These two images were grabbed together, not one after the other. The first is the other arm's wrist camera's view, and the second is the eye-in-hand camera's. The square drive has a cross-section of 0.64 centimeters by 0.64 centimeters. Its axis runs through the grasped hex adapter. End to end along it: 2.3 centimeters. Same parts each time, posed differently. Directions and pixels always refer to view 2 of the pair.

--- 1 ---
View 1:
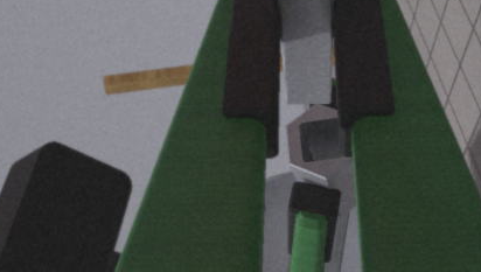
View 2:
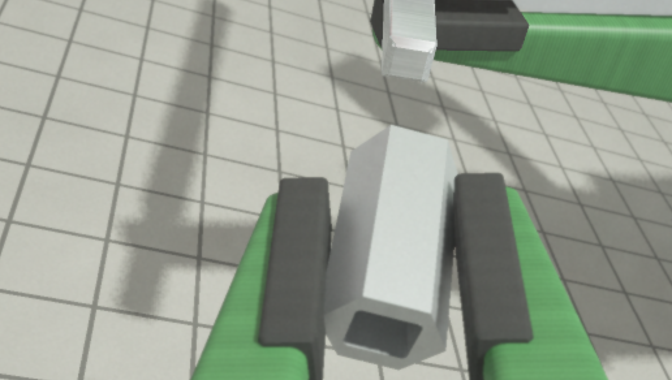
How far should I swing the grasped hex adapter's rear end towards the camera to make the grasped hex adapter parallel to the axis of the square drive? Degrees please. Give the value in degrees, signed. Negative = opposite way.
7
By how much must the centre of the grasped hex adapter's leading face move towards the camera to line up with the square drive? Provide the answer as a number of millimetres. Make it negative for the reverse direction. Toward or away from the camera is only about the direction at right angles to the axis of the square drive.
2
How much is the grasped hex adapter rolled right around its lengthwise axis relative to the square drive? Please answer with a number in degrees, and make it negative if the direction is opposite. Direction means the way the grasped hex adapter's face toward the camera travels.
5

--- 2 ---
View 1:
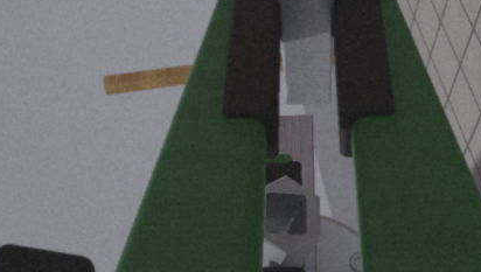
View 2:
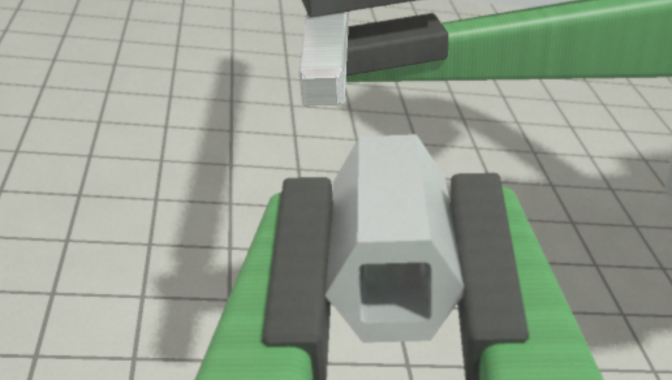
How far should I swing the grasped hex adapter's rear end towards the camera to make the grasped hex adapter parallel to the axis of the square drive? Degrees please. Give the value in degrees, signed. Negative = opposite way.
-11
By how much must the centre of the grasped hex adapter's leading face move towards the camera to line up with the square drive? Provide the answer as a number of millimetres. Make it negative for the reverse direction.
-5
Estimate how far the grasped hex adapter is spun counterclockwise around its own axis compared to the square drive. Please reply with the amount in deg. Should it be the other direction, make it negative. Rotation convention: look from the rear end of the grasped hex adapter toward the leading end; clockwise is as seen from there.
0

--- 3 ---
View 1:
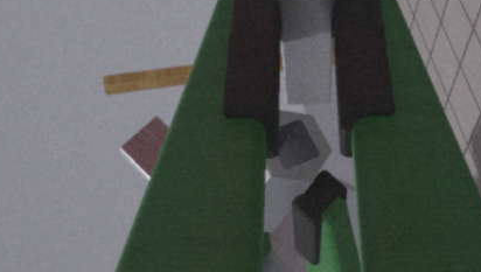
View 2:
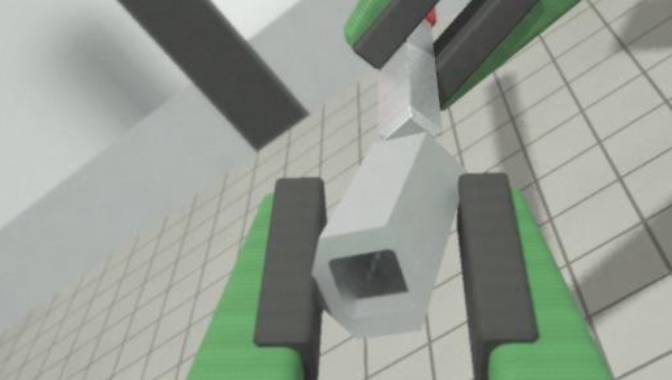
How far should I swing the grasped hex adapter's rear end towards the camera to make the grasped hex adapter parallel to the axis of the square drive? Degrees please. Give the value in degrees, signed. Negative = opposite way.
-14
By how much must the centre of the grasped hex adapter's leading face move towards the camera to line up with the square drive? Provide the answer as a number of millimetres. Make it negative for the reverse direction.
-4
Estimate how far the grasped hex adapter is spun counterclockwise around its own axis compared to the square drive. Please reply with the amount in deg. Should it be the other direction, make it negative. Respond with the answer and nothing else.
-28
